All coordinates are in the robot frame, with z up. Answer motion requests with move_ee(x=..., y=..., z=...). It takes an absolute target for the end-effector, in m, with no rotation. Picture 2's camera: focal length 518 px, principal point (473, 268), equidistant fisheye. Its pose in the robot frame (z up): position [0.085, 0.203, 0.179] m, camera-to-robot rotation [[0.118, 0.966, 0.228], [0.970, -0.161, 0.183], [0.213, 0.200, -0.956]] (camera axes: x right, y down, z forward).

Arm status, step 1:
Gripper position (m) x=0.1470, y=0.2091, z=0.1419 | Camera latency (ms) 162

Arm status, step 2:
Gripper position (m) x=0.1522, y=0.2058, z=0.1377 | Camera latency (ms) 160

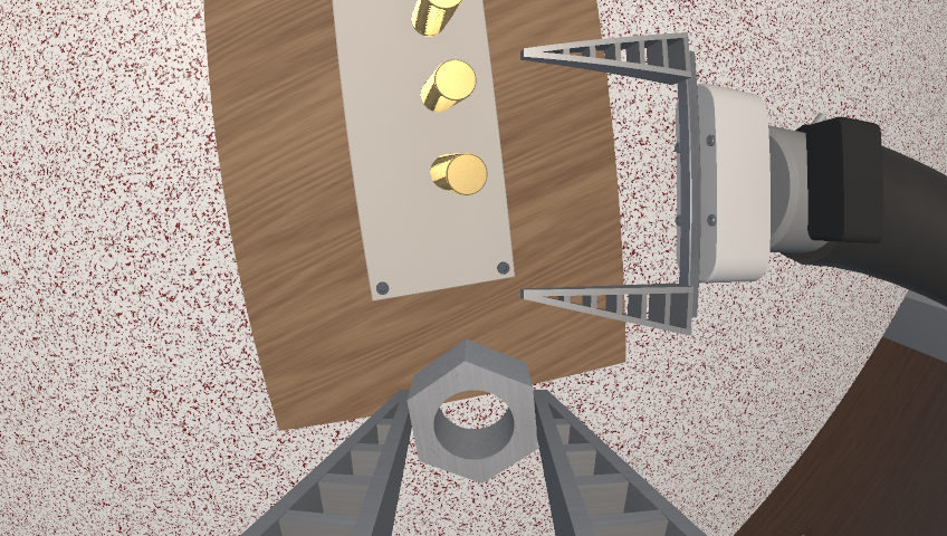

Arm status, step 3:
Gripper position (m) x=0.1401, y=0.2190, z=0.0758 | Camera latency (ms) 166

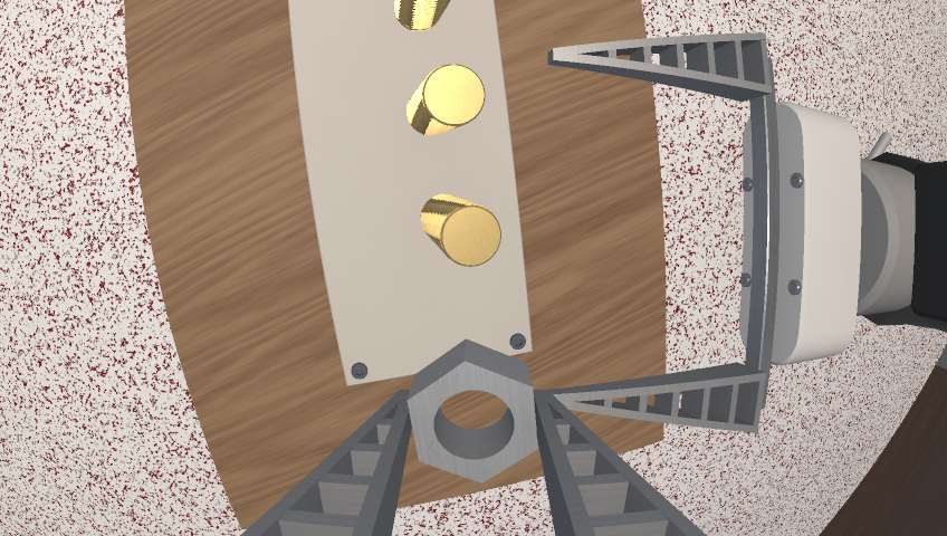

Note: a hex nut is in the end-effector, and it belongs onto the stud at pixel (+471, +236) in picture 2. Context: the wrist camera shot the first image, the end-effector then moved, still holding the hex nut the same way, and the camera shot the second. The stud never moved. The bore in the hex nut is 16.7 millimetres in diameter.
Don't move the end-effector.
move_ee(x=0.1401, y=0.2190, z=0.0758)

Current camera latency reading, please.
166 ms

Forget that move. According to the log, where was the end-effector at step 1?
x=0.1470, y=0.2091, z=0.1419
